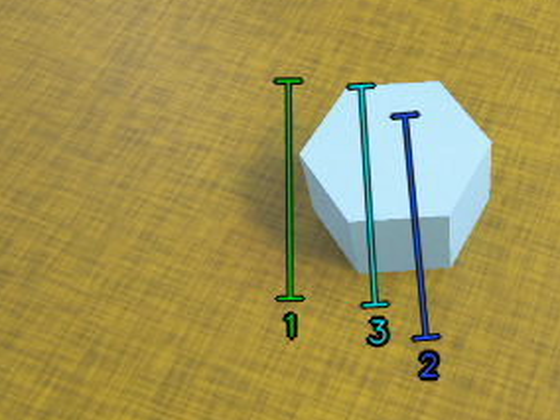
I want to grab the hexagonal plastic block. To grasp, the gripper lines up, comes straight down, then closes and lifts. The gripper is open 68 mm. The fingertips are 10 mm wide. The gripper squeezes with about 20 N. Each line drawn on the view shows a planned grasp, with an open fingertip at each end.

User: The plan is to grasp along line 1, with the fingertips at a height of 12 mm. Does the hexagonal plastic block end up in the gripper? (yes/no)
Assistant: no
